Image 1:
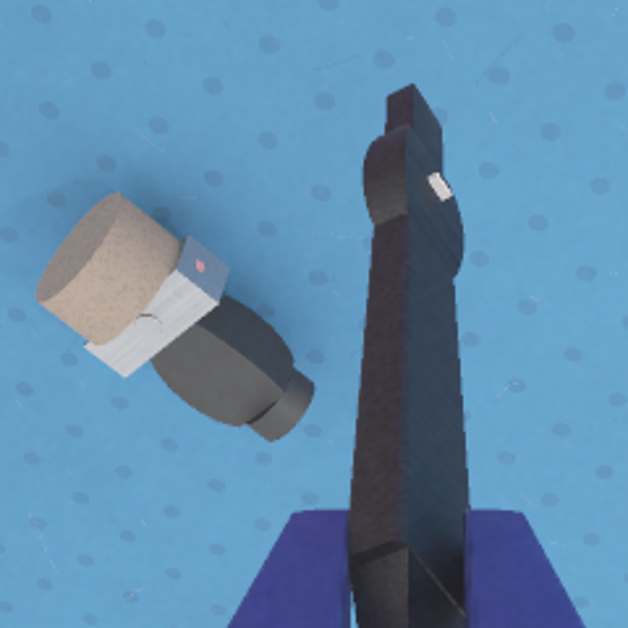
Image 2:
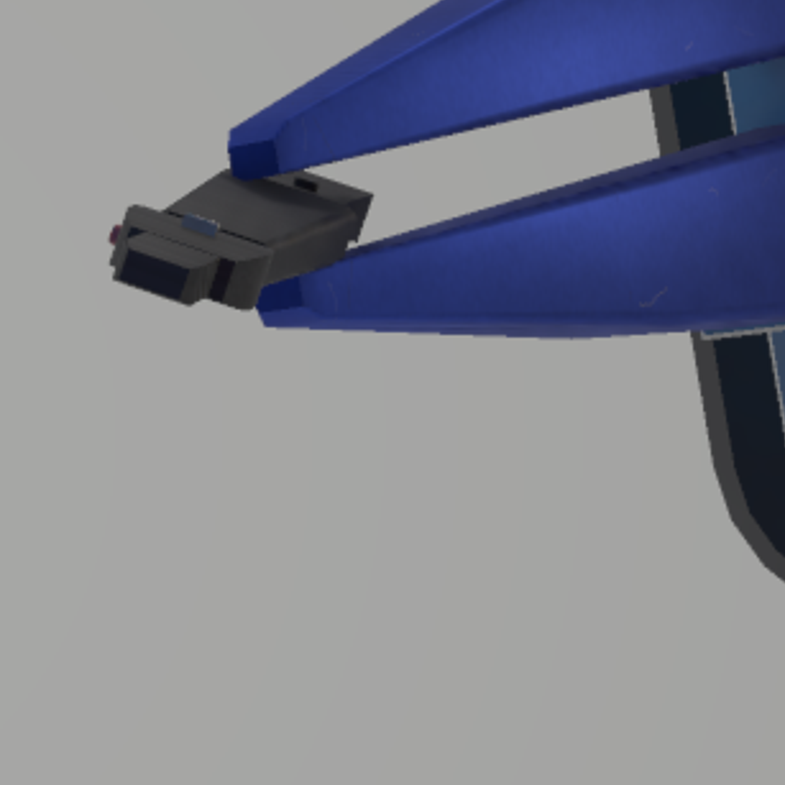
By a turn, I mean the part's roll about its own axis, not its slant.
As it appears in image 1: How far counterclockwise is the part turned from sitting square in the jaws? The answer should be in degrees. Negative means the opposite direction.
+29
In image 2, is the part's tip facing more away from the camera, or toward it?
Toward
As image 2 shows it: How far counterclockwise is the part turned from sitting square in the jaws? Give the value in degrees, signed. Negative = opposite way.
-29
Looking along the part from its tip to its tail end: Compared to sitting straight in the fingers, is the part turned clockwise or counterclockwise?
Clockwise
